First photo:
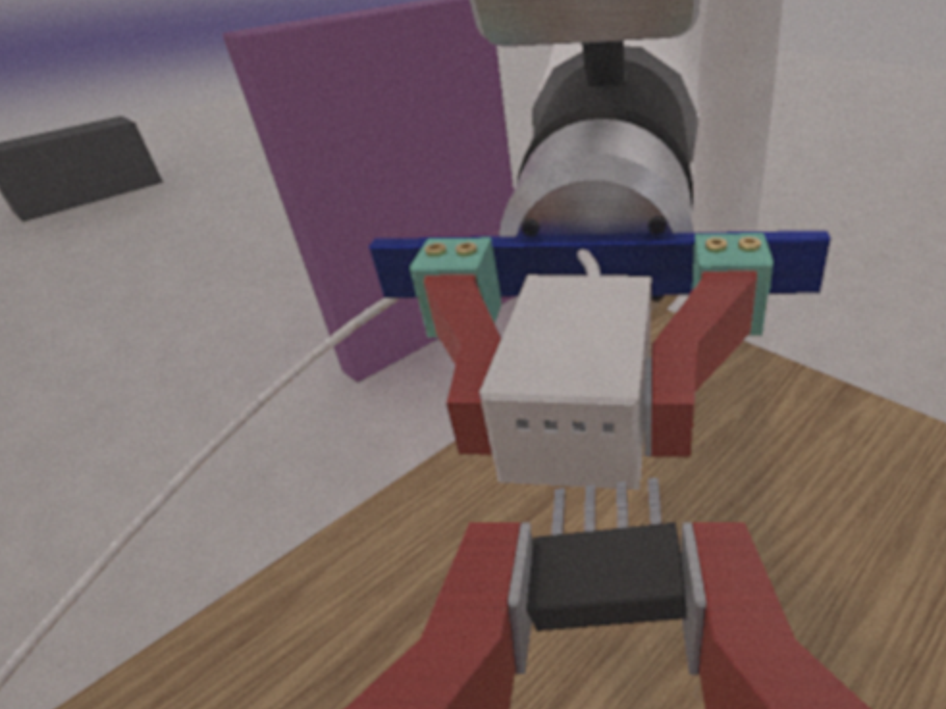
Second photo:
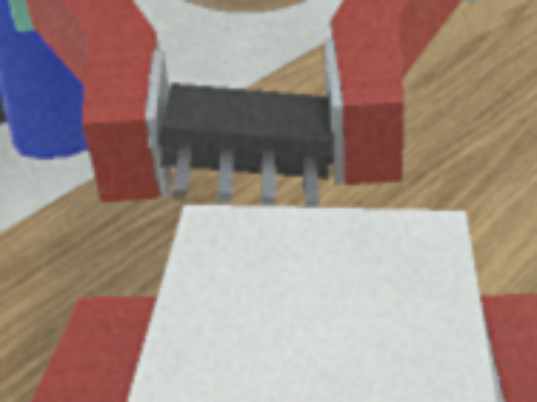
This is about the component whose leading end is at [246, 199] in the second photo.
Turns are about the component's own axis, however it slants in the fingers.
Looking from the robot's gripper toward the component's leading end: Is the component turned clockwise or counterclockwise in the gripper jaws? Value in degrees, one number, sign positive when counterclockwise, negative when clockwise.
10

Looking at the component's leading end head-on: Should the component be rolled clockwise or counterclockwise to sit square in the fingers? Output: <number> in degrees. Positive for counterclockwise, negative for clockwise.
10

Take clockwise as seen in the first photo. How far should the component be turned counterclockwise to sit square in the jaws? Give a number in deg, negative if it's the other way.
-10

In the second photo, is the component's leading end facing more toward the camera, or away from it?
toward

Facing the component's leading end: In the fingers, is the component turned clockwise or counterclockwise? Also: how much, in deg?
clockwise, 10°
